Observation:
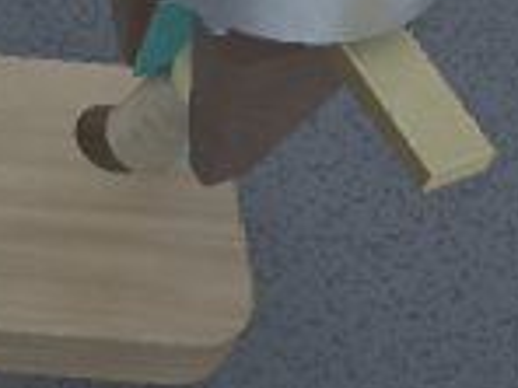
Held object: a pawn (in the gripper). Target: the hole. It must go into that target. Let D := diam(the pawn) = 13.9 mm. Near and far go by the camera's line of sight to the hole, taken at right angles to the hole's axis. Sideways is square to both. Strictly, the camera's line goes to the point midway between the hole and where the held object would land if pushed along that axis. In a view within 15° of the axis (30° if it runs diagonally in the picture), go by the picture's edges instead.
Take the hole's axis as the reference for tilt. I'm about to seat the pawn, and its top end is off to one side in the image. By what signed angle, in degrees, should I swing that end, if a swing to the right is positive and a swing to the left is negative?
-9°

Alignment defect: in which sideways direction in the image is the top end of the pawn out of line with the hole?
Right

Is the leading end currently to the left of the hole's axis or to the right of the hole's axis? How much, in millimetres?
4 mm right

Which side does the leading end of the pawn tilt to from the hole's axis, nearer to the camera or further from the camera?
Further

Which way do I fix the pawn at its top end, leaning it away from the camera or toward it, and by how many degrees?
Away from the camera, 6°

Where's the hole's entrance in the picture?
(113, 138)

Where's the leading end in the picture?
(142, 137)

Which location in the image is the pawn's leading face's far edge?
(157, 110)

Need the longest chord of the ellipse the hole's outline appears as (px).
82

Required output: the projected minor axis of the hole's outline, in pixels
64

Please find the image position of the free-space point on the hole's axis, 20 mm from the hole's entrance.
(144, 79)

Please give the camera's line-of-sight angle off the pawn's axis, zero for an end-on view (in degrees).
30

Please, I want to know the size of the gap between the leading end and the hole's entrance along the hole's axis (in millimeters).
3

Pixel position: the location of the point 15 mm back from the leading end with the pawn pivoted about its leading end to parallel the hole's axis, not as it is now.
(166, 93)

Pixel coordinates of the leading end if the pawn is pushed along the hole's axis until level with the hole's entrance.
(138, 145)

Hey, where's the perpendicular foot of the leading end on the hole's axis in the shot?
(117, 131)
